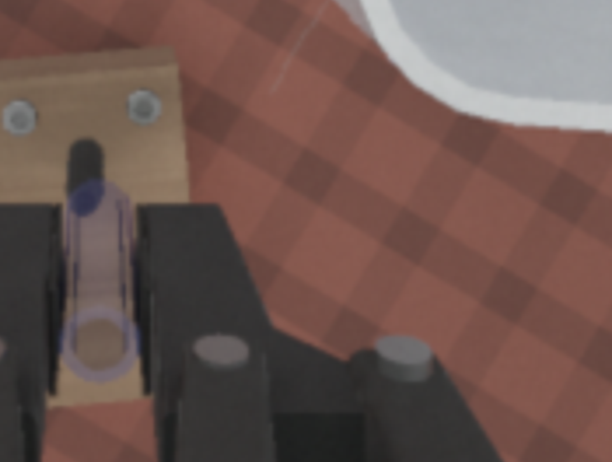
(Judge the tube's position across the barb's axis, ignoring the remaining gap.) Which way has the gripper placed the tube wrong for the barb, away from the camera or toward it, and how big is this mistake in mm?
Toward the camera, 0.9 mm.
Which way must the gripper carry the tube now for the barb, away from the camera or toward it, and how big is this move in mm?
Away from the camera, 0.9 mm.
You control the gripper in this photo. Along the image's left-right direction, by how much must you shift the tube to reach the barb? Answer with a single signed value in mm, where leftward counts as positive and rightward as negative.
+1.9 mm
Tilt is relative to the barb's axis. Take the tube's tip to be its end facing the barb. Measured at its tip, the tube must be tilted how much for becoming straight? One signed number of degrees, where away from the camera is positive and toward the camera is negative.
+7°
